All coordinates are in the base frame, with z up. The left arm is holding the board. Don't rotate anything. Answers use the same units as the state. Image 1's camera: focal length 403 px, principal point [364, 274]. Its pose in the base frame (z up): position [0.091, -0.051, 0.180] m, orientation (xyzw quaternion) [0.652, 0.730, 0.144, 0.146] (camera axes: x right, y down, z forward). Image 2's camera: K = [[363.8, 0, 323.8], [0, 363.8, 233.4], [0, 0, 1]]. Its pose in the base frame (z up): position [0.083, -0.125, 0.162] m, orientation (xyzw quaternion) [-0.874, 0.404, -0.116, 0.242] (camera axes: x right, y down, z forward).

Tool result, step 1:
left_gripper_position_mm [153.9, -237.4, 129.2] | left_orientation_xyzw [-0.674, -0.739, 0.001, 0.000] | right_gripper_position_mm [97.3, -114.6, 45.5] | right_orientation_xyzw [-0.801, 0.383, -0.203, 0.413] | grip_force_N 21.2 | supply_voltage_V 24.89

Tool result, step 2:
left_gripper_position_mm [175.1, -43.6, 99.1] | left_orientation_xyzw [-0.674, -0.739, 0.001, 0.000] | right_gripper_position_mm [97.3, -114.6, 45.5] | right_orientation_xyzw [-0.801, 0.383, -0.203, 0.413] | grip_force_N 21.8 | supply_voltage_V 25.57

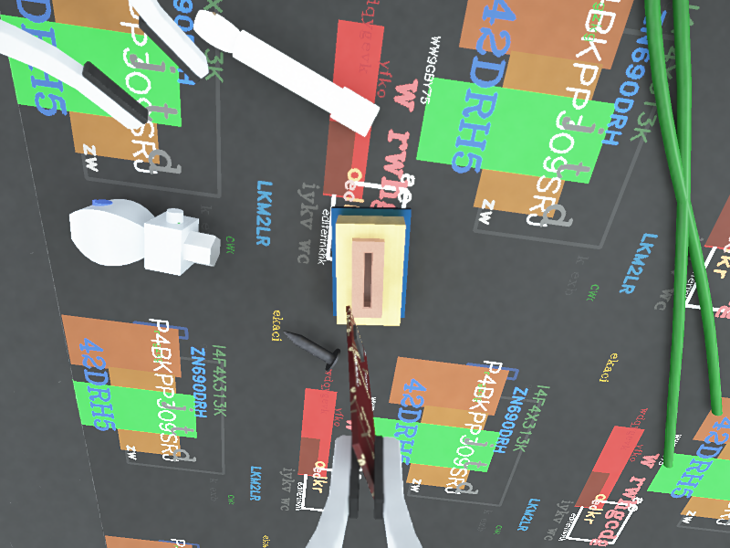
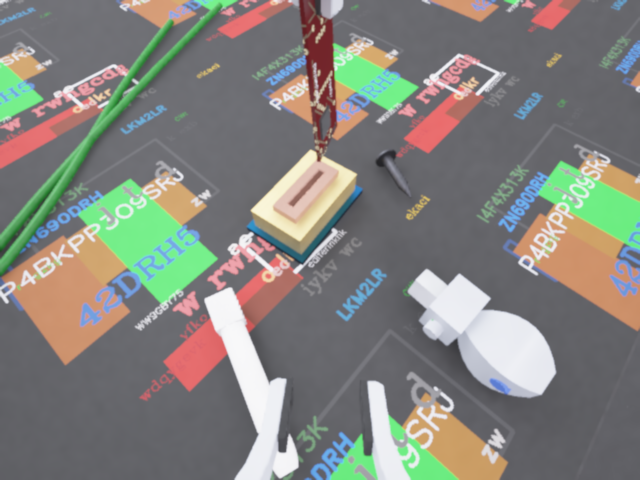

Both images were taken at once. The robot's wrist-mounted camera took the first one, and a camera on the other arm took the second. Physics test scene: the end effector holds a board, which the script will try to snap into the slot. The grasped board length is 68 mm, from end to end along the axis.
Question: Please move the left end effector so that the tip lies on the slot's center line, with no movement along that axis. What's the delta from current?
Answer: [-12.2, 2.7, 0.0]
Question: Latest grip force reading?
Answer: 21.8 N
